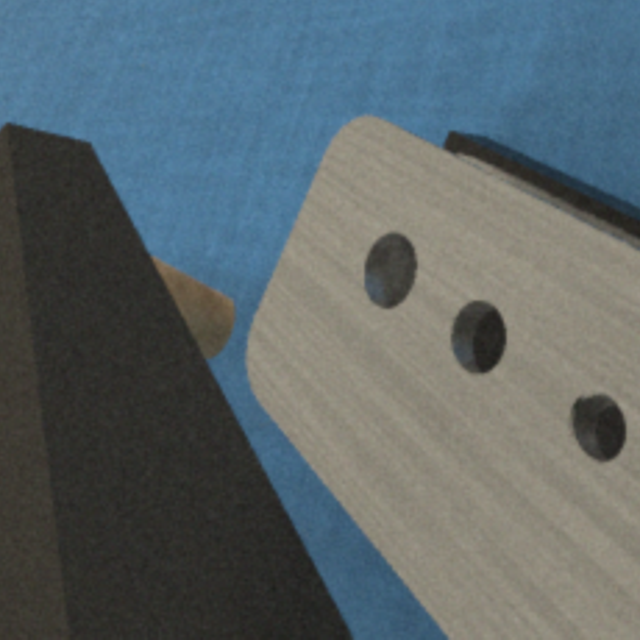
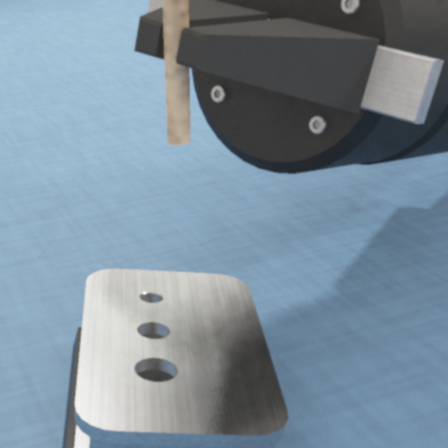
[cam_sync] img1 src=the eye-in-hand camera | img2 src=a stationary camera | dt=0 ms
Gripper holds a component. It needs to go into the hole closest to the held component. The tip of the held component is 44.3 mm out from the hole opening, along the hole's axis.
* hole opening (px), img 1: (596, 426)
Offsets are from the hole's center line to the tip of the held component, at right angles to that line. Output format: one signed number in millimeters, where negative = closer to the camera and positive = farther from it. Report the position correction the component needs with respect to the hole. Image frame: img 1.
-2
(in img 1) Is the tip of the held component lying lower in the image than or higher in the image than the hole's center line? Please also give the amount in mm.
3 mm lower
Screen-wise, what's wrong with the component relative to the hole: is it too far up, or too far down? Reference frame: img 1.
It's too far down on the screen.
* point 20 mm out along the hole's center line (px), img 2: (156, 230)
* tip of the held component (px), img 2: (178, 141)
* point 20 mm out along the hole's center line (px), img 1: (442, 370)
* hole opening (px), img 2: (151, 297)
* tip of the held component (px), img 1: (215, 327)
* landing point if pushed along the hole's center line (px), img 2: (164, 298)
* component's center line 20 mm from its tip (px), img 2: (176, 59)
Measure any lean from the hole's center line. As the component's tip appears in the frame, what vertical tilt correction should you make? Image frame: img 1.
Tip tilted up
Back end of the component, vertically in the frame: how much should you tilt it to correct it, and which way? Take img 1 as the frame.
8°, down
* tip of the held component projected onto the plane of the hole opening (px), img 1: (578, 455)
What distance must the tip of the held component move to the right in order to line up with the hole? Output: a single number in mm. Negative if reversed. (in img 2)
-4
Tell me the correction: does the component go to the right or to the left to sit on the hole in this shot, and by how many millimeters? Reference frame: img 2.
To the left, 4 millimeters
